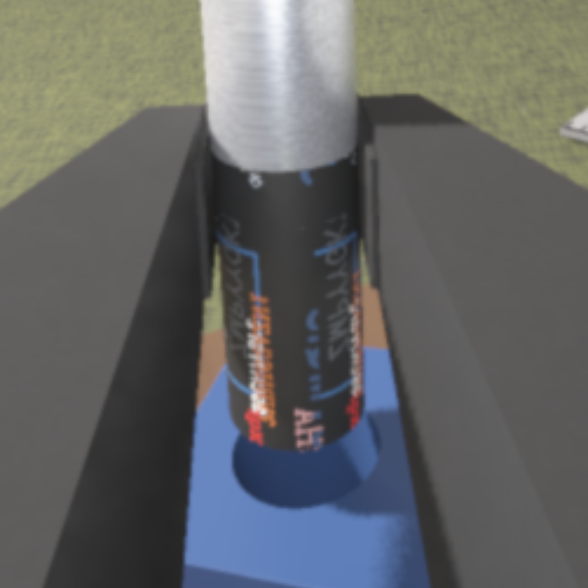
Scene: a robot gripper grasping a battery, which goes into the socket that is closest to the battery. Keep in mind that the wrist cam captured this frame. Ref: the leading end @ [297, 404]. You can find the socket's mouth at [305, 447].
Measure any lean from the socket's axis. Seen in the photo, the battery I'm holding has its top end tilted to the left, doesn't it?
No
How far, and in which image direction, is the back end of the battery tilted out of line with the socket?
6° to the right
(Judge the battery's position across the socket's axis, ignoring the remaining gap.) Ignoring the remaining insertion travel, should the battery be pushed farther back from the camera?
Yes.
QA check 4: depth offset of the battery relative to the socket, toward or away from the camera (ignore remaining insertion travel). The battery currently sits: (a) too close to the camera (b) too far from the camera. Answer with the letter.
a
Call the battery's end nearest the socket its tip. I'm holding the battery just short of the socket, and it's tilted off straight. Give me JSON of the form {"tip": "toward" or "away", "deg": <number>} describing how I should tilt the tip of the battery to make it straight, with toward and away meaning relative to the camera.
{"tip": "away", "deg": 2}
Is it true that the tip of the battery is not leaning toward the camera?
No
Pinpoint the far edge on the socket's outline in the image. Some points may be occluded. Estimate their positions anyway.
[296, 396]
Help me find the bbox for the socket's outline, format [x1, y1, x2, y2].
[231, 394, 379, 509]
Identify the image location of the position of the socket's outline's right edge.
[378, 431]
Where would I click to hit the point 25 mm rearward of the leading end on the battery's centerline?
[289, 236]
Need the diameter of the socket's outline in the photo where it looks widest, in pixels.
151
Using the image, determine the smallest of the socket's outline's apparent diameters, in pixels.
111
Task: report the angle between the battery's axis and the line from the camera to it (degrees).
52
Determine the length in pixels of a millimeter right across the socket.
7.2
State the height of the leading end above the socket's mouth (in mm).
9.6
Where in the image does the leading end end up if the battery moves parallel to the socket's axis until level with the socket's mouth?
[307, 462]
